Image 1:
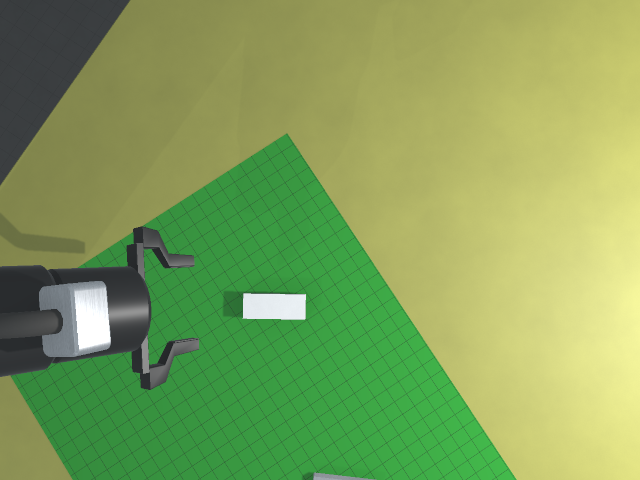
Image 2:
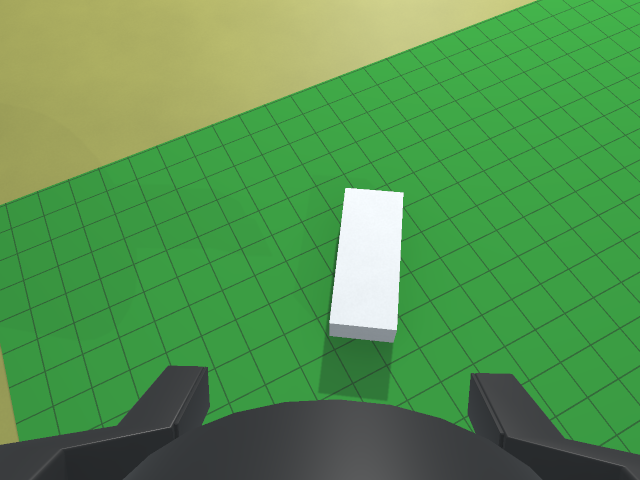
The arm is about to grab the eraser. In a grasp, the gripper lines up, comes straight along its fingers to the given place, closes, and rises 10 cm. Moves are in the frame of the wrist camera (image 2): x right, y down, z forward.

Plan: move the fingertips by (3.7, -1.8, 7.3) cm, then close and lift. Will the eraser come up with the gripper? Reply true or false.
false

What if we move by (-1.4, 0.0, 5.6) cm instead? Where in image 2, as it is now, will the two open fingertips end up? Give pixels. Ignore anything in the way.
(203, 338) and (377, 342)

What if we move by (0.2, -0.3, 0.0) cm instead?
(217, 372) and (477, 378)

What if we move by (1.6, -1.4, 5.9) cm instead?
(293, 294) and (465, 297)

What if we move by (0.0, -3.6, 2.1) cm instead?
(225, 228) and (445, 231)

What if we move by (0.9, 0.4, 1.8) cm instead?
(259, 381) and (483, 386)

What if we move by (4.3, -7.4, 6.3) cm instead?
(370, 122) and (539, 123)

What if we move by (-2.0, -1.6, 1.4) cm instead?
(143, 309) and (373, 313)
